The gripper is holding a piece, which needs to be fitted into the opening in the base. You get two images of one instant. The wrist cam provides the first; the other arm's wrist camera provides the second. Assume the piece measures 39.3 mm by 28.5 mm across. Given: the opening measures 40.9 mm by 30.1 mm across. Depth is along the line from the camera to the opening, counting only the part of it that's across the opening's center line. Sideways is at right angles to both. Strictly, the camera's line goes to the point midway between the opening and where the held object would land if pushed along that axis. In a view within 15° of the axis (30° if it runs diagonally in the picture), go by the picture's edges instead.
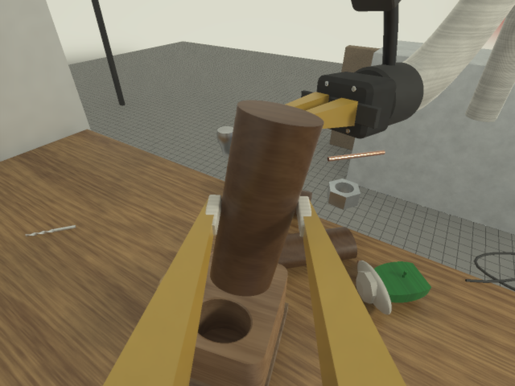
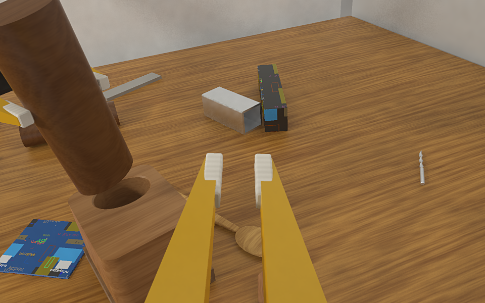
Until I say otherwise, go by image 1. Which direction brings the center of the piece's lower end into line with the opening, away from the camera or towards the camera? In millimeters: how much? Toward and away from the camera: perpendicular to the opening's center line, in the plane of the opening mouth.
Towards, 9.0 mm
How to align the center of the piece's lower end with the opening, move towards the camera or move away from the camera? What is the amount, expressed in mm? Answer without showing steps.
Towards, 9.0 mm
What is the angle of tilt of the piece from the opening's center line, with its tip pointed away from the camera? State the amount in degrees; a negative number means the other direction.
-2
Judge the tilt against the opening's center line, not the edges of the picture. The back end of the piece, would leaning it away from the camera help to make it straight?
No
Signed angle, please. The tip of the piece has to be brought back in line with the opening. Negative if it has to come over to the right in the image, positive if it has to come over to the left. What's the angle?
-11°
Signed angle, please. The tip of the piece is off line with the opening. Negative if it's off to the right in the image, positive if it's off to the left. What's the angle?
11°
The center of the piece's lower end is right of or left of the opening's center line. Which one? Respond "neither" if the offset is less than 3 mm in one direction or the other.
Right
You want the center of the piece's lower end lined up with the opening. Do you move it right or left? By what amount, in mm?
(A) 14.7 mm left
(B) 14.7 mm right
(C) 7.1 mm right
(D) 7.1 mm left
A
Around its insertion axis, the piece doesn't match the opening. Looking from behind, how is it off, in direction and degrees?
Counter-clockwise by 17°
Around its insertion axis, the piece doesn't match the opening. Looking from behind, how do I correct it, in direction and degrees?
Clockwise by 17°
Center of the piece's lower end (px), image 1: [240, 277]
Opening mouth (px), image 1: [221, 318]
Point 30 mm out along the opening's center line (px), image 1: [217, 291]
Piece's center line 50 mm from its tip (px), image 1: [255, 215]
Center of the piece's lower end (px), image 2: [105, 172]
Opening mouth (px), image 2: [122, 191]
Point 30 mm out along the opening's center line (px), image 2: [111, 156]
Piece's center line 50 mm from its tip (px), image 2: [71, 110]
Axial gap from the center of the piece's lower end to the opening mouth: 29.1 mm
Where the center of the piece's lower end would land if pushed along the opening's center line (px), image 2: [117, 207]
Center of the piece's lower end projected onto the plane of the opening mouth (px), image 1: [241, 304]
